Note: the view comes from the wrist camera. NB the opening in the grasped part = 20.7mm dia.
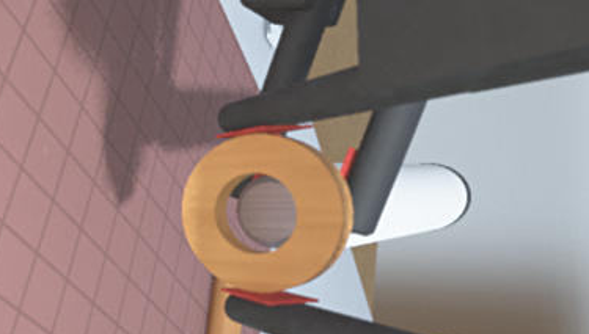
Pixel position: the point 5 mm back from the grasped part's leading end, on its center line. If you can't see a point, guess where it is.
(255,213)
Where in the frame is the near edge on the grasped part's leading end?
(352,203)
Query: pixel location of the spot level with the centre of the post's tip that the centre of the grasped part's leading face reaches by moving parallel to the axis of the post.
(269,211)
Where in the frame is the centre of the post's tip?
(269,211)
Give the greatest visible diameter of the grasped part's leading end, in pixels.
160
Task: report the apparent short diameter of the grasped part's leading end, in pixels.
152
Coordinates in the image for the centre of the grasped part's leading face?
(265,212)
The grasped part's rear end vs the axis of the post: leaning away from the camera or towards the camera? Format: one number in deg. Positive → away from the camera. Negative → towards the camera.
0
